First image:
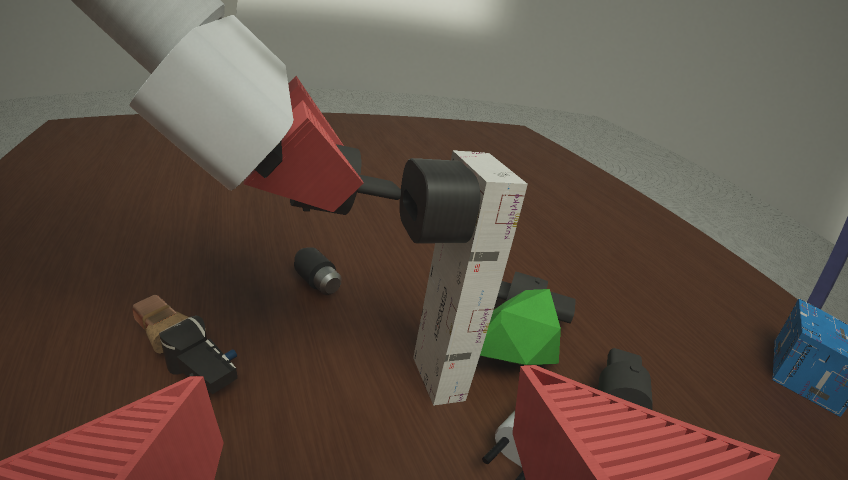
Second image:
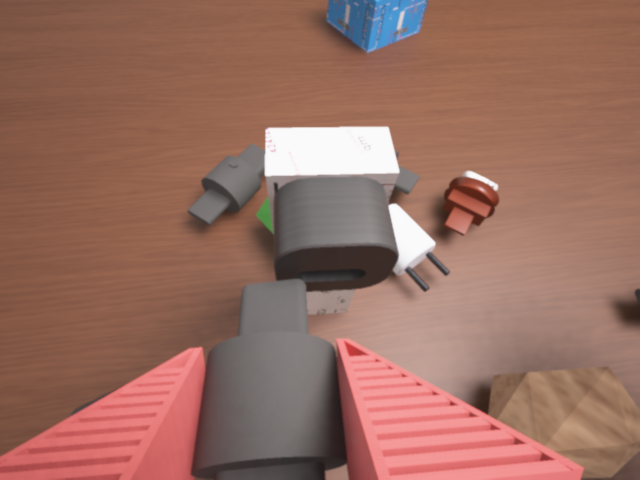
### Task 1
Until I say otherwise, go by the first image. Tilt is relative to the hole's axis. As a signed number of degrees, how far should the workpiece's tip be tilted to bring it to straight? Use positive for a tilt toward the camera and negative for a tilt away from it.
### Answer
+4°
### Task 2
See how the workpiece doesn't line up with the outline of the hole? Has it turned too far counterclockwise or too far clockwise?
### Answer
counterclockwise
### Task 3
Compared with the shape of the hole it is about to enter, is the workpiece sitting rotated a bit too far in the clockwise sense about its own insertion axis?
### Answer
No
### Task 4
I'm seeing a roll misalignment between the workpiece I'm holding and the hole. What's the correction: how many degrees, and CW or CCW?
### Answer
8° CW
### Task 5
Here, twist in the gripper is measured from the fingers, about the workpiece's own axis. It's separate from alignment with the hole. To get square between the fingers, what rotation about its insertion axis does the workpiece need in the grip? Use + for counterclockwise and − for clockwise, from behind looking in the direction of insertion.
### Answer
-8°
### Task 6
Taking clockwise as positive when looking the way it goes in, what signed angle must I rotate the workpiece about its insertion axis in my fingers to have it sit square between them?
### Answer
8°
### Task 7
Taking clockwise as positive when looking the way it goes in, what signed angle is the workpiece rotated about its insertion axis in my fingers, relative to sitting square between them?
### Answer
-8°
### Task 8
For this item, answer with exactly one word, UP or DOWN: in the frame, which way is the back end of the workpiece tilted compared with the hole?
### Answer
UP
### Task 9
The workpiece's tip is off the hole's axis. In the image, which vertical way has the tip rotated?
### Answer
Down
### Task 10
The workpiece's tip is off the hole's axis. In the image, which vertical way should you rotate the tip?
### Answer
Up
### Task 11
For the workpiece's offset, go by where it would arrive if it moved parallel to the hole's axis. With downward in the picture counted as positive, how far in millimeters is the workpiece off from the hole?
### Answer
-6.4 mm
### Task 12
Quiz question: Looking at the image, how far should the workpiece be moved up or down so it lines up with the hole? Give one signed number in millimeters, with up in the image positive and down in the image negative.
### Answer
-6.4 mm
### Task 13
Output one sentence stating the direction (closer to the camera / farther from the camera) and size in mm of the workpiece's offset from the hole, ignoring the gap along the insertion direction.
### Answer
The workpiece is 16.4 mm farther from the camera.
